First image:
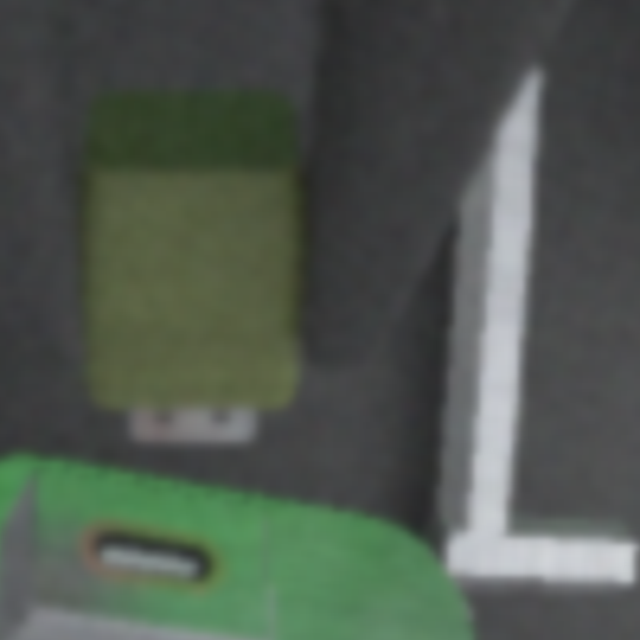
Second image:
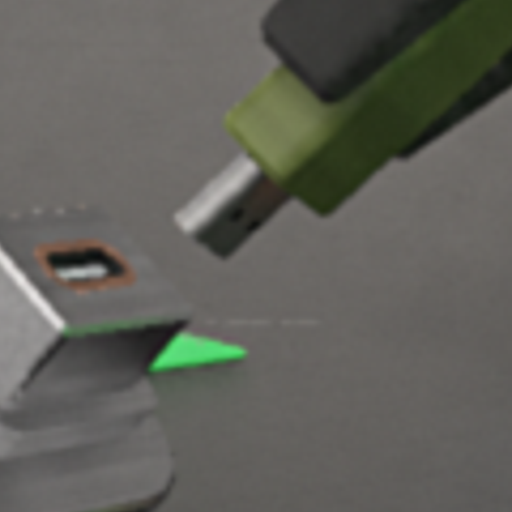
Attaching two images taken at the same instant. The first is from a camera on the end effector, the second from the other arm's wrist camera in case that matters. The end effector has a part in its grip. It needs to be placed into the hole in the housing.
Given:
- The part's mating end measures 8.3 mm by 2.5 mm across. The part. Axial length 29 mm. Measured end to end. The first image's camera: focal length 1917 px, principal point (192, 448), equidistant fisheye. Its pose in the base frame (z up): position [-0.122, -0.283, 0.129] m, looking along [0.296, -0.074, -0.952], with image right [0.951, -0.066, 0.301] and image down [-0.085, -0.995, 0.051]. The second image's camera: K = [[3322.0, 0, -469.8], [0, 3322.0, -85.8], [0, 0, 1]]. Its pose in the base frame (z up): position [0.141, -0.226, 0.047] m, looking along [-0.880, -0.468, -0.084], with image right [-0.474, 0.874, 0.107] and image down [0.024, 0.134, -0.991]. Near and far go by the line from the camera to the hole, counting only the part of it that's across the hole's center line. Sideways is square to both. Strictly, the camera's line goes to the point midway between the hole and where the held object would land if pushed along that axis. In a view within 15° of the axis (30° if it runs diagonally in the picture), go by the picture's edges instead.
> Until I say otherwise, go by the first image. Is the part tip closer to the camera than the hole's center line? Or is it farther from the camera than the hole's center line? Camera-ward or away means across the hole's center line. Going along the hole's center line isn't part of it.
farther
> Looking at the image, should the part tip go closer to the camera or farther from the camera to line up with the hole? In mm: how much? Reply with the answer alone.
4.6 mm closer
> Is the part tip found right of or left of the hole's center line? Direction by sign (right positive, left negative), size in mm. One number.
-2.8
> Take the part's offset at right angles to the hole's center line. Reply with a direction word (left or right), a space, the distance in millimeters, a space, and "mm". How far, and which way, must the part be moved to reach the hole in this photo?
right 2.8 mm
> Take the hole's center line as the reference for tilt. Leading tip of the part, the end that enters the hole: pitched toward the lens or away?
Away
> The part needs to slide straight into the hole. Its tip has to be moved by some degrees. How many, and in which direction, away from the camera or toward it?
11 degrees, toward the camera.
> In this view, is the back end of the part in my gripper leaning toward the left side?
Yes
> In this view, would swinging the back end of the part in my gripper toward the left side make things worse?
Yes
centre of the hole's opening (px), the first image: (154, 556)
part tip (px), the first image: (192, 428)
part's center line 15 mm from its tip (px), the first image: (192, 291)
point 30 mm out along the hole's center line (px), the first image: (336, 305)
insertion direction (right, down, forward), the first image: [-0.35, 0.51, 0.79]
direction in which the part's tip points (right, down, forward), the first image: [0.00, 0.53, 0.85]
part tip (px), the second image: (198, 240)
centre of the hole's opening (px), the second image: (85, 265)
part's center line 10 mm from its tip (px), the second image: (304, 142)
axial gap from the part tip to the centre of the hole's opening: 7.9 mm
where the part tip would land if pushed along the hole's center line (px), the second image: (134, 319)
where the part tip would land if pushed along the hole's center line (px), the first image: (151, 487)
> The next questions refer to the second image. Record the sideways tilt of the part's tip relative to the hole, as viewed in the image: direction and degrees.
Left, 8°
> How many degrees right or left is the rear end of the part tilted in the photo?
8° right.
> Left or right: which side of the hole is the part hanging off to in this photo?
right
